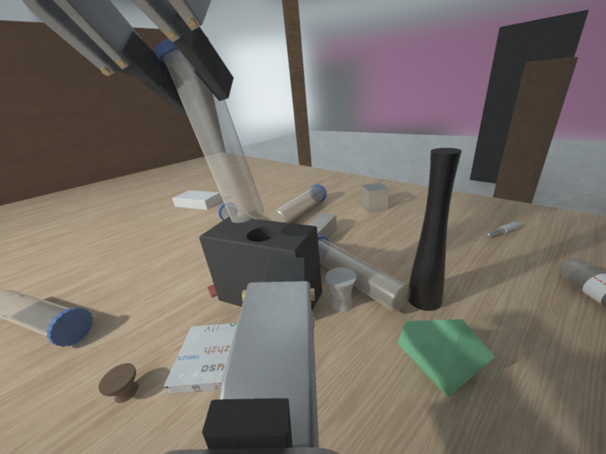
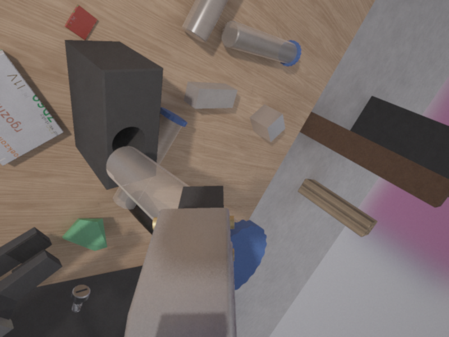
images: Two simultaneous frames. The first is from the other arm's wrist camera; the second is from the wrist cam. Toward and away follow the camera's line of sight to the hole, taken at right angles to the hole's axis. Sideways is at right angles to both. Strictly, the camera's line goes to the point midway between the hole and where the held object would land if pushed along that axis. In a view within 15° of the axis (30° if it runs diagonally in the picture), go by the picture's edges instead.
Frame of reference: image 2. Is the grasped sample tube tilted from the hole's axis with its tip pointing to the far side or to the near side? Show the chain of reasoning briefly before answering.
If it were straight, the grasped sample tube would be seen about 41° from end-on
It's seen about 31° from end-on
Its back end leans 41 - 31 = 10° to the near side, so its tip points to the far side
Final answer: Far side

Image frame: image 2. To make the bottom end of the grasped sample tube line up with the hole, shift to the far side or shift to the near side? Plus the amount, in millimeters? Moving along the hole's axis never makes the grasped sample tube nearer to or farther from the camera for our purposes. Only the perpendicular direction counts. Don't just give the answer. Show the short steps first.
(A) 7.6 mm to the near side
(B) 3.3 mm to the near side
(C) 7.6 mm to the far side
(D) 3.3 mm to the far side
Image 2: tip at (124, 164), hole at (129, 142)
Image 1: tip at (248, 216), hole at (261, 233)
Let g be the gap along the axis, d the offset away from image 2's camera, and s the offset to the right in image 2
s ≈ -13.6 mm
In image 2 it looks 9.7 mm out along the axis: 0.62 g + 0.78 d + 0.03 s = 9.7
In image 1 it looks 16.9 mm out along the axis: 0.89 g - 0.02 d + 0.46 s = 16.9
Solving: g = 25.8 mm, d = -7.6 mm
Final answer: C

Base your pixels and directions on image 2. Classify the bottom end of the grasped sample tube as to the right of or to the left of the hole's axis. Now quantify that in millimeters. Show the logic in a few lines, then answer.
Tip at (124, 164), hole at (129, 142)
Gap along the axis ≈ 25.8 mm
Pushed straight in, it lands at (110, 147)
Its miss has a component of 17.0 px left
Scale that way ≈ 1.25 px/mm
Offset = 17.0 / 1.25 = 13.6 mm
Final answer: Left, 13.6 mm
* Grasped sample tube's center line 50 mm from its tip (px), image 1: (226, 157)
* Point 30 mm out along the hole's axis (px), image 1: (256, 204)
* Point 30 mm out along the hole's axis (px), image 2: (146, 160)
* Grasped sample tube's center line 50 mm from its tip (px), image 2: (157, 191)
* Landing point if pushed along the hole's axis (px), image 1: (254, 242)

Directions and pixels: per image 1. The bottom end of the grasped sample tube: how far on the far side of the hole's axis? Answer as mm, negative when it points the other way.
-13.0

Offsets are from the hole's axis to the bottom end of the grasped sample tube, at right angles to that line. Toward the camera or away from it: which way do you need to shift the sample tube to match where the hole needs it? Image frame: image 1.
Away

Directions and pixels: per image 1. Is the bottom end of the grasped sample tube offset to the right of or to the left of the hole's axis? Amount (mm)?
Left, 8.3 mm

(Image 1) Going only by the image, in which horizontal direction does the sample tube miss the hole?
Leftward
